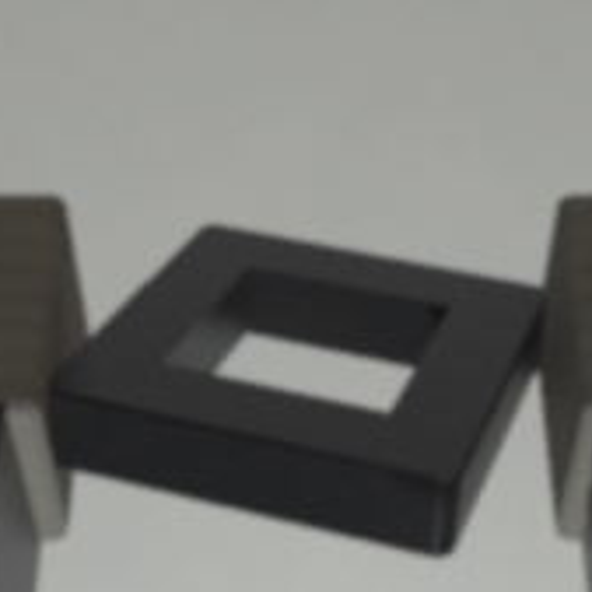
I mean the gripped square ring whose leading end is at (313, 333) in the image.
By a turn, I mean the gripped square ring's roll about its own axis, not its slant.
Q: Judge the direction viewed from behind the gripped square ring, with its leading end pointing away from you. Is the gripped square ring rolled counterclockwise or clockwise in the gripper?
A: counterclockwise
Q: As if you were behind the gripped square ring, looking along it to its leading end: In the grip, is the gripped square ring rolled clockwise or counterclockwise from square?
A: counterclockwise
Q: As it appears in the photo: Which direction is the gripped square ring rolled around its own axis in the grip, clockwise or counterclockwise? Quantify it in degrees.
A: 19° clockwise
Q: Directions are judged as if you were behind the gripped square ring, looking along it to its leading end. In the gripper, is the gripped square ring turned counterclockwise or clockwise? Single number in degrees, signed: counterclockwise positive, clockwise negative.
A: 19
